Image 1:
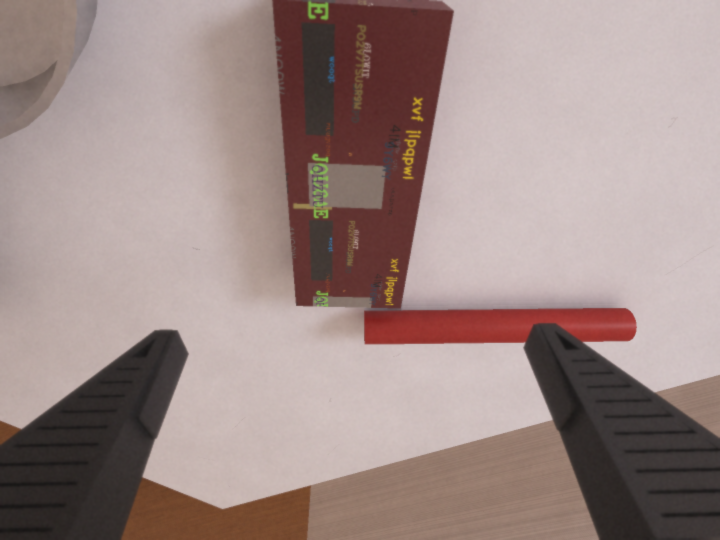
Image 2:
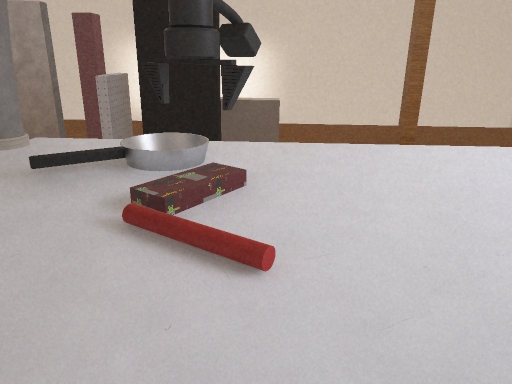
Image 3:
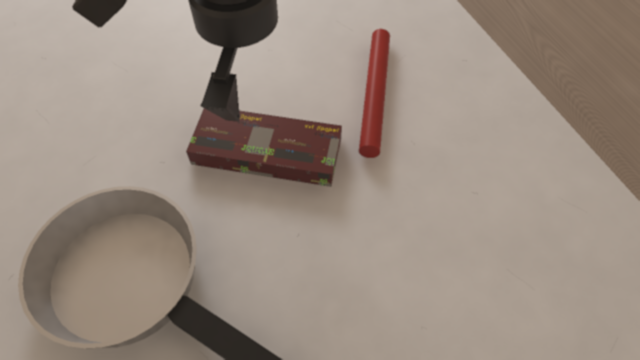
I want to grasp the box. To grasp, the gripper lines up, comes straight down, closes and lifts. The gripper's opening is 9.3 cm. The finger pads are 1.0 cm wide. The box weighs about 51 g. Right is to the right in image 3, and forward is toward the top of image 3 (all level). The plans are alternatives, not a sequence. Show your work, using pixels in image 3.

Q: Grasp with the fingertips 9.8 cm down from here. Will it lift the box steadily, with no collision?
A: Open fingertips: (248, 180) and (266, 108)
Their height above the table: 1.4 cm
Way in: clear.
The fingers overlap it by 0.9 cm from their tips.
Width at the pads: 6.1 cm
Once gripped, the pads press on it head-on.
Weight: about 51 g
Center of mass: (266, 145), 0.9 cm horizontally from the middle of where it's gripped
The pads can hold that.
Answer: Yes.

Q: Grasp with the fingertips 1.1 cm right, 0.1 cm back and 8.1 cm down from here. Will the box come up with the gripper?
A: Open fingertips: (258, 172) and (275, 98)
Their height above the table: 3.0 cm
Way in: clear.
Between the pads: nothing. They close 0.7 cm short of it.
Answer: No.

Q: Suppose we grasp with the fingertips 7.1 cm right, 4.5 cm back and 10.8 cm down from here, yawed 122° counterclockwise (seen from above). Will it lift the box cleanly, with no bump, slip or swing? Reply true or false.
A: Open fingertips: (283, 202) and (369, 169)
Their height above the table: 0.4 cm
Way in: clear.
The fingers overlap it by 1.9 cm from their tips.
They meet a corner or a slope.
That's too steep for friction to hold.
Answer: false

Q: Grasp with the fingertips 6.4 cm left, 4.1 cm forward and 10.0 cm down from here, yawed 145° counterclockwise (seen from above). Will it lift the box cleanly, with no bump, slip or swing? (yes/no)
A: Open fingertips: (165, 138) and (233, 89)
Their height above the table: 1.2 cm
Way in: clear.
The fingers overlap it by 1.1 cm from their tips.
They meet a corner or a slope.
That's too steep for friction to hold.
Answer: no

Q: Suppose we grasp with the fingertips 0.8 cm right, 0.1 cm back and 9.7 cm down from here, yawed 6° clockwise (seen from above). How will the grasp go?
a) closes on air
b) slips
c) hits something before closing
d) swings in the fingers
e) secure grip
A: Open fingertips: (251, 180) and (278, 109)
Their height above the table: 1.5 cm
Way in: clear.
The fingers overlap it by 0.8 cm from their tips.
Width at the pads: 6.1 cm
Once gripped, the pads press on it head-on.
Weight: about 51 g
Center of mass: (266, 145), 0.1 cm horizontally from the middle of where it's gripped
The pads can hold that.
Answer: e
